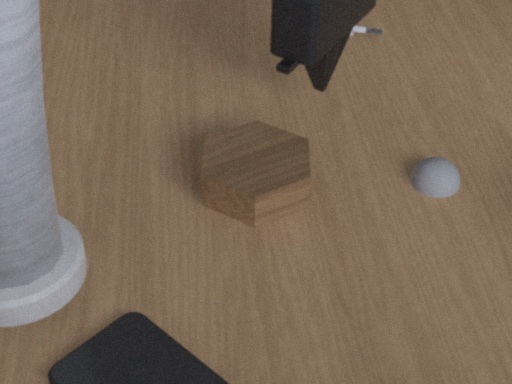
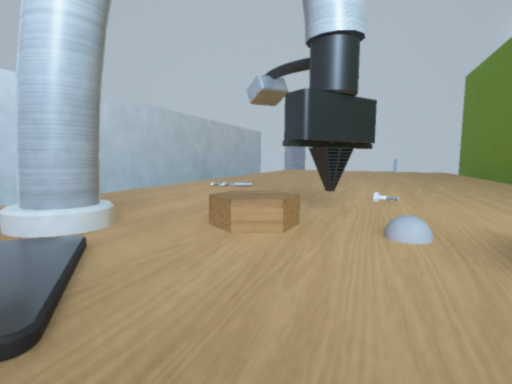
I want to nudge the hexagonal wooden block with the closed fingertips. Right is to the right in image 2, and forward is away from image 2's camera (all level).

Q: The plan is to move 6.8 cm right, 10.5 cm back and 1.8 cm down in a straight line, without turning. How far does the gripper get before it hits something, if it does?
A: All the way
